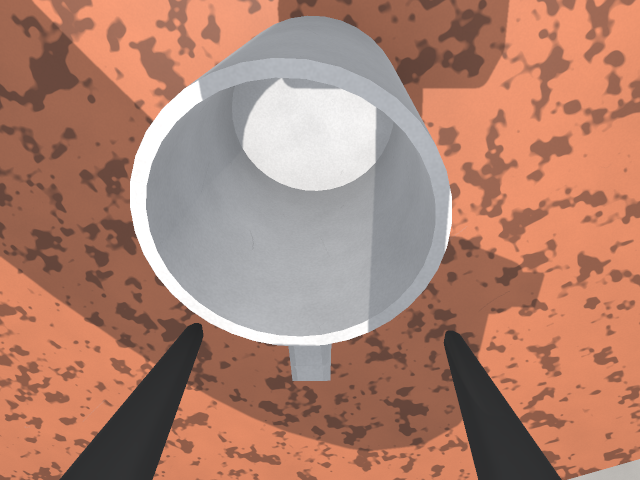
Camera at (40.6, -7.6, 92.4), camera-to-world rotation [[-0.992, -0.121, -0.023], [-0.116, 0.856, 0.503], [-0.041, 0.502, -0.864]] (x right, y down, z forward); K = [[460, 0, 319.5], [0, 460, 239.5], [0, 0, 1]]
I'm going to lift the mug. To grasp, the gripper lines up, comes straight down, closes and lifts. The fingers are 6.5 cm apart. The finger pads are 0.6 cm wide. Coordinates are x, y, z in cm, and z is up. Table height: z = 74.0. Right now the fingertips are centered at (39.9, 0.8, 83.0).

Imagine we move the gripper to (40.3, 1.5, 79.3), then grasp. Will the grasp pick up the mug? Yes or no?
Yes

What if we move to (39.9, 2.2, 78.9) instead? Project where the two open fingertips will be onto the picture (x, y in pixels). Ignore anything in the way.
(232, 283) and (412, 288)

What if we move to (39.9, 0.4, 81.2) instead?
(218, 279) and (436, 284)

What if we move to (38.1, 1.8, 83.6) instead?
(264, 379) and (506, 387)

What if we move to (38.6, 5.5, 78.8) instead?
(263, 352) and (426, 357)

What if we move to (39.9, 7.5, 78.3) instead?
(232, 376) and (383, 381)

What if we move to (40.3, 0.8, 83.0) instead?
(187, 328) and (429, 335)

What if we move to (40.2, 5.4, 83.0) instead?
(195, 438) and (397, 446)

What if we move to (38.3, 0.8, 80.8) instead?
(271, 288) and (481, 294)
